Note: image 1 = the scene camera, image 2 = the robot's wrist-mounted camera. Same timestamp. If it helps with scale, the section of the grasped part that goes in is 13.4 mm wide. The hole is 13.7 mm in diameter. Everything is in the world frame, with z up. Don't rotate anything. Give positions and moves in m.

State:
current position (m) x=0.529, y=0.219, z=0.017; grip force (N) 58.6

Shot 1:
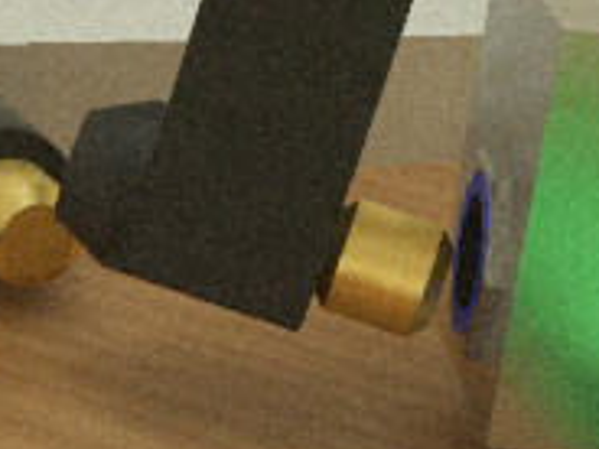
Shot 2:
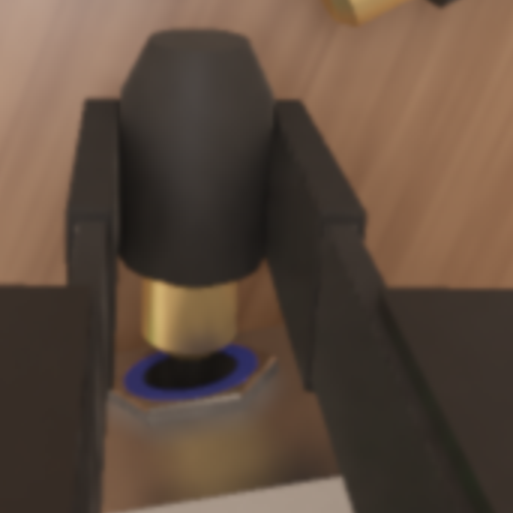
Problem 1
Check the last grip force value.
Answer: 58.6 N
